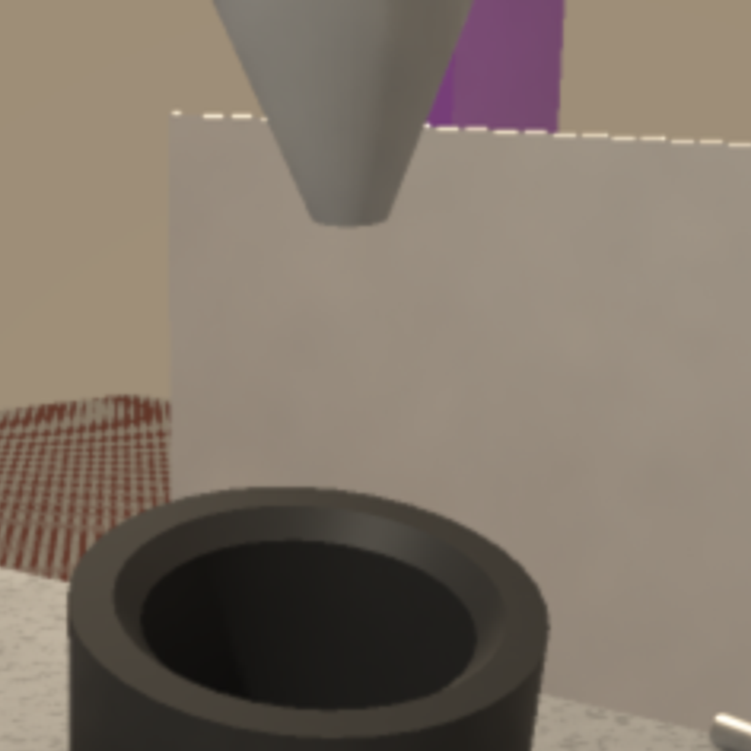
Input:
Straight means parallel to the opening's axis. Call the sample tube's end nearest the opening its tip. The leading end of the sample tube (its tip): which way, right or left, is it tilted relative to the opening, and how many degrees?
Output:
Right, 6°
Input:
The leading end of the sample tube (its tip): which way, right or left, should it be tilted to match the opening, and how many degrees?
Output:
Left, 6°
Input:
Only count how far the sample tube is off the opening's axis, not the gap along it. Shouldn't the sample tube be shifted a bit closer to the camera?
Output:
Yes
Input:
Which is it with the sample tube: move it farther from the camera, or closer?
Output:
Move it closer to the camera, 6.6 mm.
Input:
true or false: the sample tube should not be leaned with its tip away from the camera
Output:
false
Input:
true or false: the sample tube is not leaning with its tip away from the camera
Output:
true
